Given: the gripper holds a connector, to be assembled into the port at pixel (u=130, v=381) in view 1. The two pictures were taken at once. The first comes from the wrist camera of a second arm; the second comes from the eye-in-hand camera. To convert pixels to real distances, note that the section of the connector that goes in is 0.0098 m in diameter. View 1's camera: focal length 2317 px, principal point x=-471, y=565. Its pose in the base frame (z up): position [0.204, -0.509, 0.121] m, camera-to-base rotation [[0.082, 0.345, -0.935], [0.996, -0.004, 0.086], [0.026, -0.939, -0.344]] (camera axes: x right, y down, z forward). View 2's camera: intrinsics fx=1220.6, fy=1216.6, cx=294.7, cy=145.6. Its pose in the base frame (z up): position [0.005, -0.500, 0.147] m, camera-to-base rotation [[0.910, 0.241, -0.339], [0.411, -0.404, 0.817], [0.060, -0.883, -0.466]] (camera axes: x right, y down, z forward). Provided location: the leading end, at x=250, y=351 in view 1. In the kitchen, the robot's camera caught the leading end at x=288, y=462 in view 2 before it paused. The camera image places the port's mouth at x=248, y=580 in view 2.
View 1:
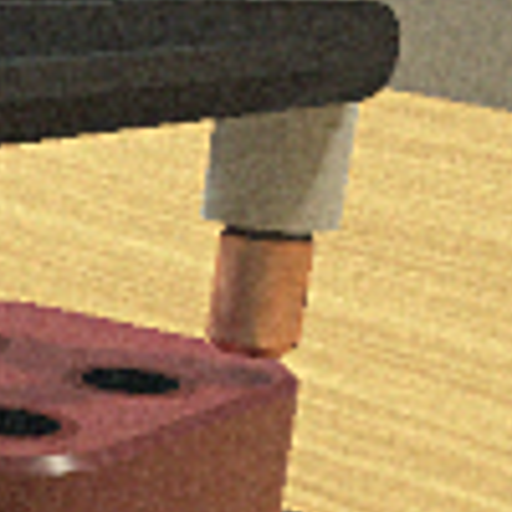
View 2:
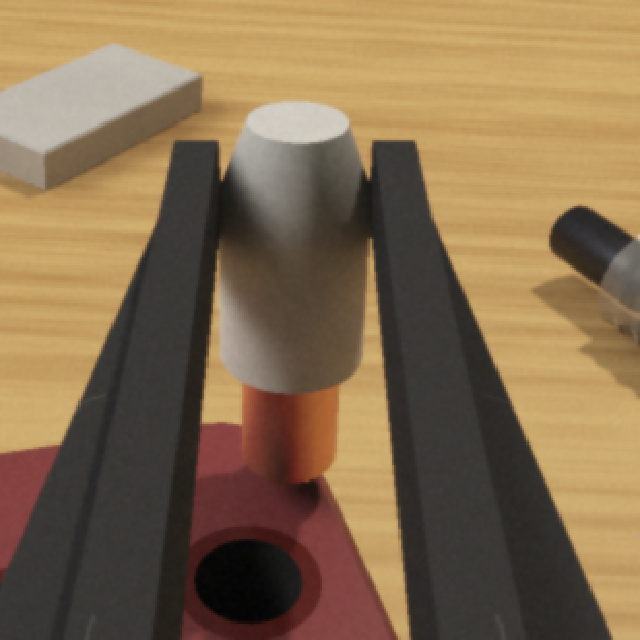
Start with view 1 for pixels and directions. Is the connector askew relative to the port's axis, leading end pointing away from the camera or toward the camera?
toward

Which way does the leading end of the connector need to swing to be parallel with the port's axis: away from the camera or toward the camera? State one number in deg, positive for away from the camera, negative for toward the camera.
4
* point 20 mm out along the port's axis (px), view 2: x=258, y=417
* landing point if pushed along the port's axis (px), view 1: x=247, y=375
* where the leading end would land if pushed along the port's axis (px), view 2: x=286, y=481
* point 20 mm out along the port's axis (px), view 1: x=152, y=194
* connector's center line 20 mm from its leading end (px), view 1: x=277, y=164

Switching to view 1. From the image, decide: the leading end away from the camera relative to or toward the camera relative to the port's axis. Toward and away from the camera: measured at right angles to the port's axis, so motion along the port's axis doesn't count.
away
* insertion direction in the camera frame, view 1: [-0.03, 0.94, 0.34]
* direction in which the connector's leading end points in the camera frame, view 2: [-0.02, 0.91, 0.42]
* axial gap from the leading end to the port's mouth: 2.7 mm
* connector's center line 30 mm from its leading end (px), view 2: x=295, y=208

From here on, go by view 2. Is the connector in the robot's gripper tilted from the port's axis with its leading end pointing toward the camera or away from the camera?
toward

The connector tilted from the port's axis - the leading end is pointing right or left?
right

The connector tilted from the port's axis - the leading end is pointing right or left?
right
